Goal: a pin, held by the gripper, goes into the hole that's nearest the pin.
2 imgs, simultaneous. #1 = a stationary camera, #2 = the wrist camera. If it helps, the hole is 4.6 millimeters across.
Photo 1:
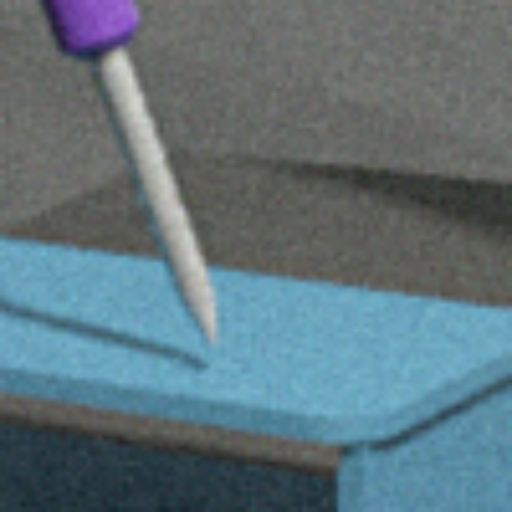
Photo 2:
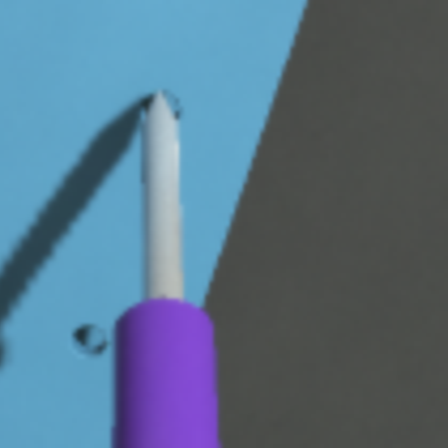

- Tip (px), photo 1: (214, 345)
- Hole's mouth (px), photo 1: (187, 365)
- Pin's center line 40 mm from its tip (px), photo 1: (95, 28)
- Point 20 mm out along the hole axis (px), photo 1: (192, 200)
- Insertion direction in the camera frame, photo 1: [-0.03, 0.95, 0.30]
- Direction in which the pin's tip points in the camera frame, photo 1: [0.34, 0.90, 0.25]
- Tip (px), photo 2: (158, 92)
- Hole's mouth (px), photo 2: (160, 110)
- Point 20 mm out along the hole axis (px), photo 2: (155, 164)
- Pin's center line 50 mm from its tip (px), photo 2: (164, 416)
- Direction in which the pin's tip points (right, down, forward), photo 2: [0.01, -0.81, 0.58]
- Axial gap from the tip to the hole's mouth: 0.27 cm
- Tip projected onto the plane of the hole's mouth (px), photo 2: (159, 86)
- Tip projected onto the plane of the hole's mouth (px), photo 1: (213, 367)

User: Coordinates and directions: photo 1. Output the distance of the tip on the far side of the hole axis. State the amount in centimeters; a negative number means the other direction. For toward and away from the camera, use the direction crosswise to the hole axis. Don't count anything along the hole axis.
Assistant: -0.05

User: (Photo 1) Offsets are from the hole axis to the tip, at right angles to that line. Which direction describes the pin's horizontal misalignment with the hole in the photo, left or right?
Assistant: Right

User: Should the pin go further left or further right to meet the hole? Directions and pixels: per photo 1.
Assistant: left

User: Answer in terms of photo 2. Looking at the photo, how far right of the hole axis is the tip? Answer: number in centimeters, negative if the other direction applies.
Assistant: -0.04

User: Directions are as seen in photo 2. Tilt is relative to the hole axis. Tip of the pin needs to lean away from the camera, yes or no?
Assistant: Yes

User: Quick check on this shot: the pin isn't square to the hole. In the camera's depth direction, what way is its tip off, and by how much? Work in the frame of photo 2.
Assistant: Toward the camera, 22°
